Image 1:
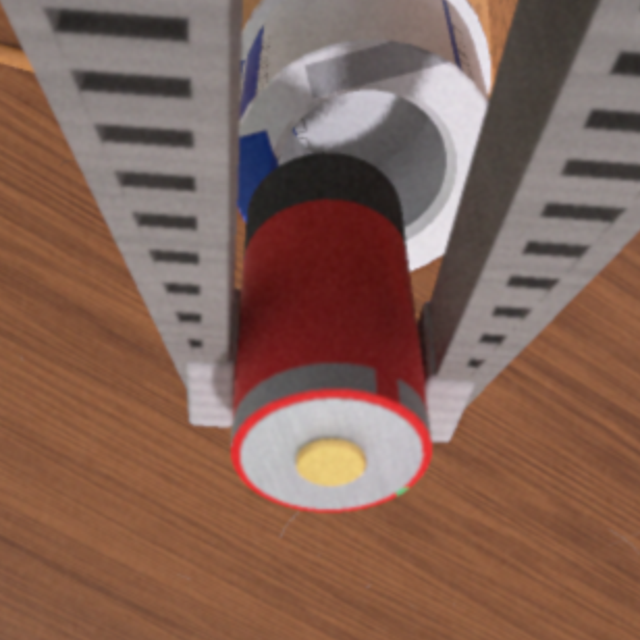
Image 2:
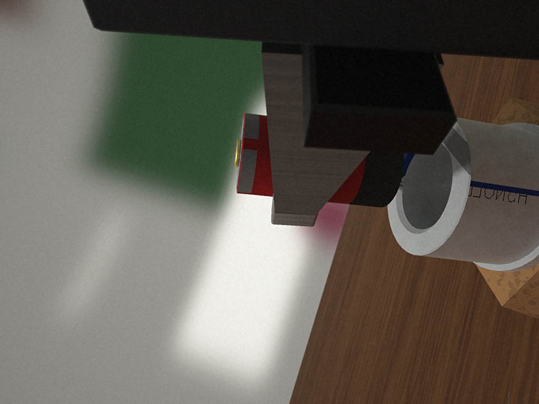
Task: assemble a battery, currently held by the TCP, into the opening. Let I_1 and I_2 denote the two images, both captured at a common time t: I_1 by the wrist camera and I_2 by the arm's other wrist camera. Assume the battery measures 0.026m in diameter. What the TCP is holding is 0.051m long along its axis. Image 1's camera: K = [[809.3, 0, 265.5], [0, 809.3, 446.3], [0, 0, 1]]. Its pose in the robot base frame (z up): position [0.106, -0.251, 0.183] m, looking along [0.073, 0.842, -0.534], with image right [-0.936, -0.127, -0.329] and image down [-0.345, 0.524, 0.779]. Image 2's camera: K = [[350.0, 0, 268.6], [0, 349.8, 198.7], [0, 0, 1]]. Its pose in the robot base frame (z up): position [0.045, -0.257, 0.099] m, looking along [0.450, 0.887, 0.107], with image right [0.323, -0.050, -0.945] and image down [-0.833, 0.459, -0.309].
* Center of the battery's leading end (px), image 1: [323, 220]
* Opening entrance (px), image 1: [362, 176]
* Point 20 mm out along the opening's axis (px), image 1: [365, 247]
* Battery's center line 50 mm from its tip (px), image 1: [330, 459]
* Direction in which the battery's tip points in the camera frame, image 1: [0.03, -0.79, 0.62]
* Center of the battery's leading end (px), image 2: [385, 169]
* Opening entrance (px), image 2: [420, 185]
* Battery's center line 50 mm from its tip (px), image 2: [239, 153]
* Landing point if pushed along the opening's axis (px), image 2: [413, 174]
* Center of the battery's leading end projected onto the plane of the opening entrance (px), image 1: [324, 186]
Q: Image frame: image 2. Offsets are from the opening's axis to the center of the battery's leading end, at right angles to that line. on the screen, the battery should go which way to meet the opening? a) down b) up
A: a
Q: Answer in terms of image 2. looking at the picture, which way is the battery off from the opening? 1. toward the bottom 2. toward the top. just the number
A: 2
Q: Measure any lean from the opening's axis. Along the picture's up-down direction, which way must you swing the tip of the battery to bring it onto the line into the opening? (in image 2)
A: Downward
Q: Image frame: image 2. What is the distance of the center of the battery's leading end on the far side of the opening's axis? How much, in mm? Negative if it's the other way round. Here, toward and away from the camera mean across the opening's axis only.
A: 6.0
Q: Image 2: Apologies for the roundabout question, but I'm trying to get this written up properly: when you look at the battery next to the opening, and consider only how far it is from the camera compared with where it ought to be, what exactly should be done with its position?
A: Move it closer to the camera
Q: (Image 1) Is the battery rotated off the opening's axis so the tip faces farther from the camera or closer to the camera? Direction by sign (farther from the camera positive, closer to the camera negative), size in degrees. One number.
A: -2
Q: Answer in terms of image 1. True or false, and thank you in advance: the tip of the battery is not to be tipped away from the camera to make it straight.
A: False
